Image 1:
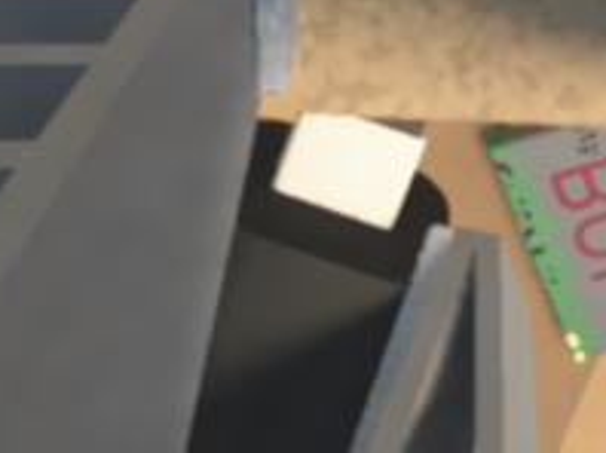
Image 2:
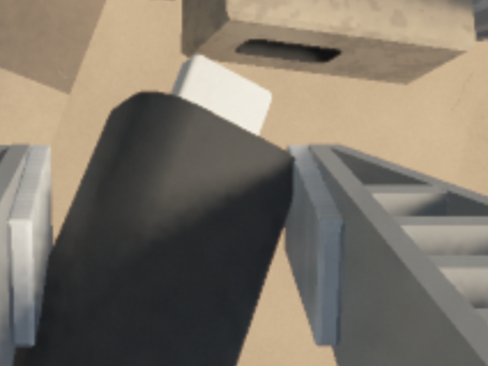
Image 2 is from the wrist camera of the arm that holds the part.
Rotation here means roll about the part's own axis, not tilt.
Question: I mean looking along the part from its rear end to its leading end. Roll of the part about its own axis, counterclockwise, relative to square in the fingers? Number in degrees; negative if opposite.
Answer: -22
